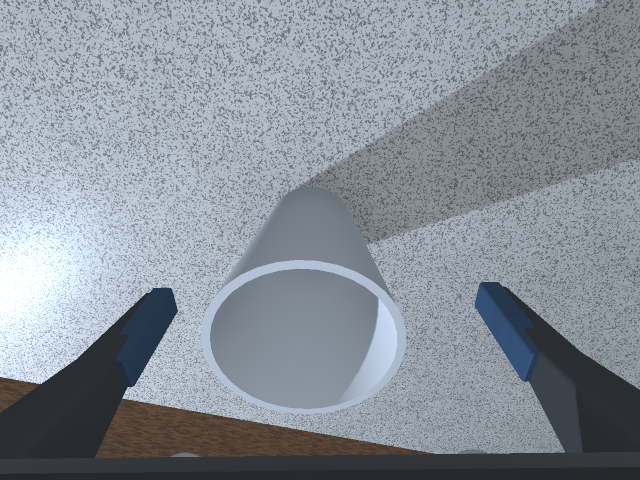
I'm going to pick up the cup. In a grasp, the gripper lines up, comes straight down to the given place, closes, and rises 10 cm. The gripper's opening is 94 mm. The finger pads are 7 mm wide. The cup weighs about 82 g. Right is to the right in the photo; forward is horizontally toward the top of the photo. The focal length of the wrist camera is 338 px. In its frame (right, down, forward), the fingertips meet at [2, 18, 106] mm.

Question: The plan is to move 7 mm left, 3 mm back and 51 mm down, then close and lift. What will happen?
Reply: It slips out of the fingers as they lift.

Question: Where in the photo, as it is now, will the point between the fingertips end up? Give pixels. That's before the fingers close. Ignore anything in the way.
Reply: [308, 232]

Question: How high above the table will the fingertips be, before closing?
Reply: 76 mm
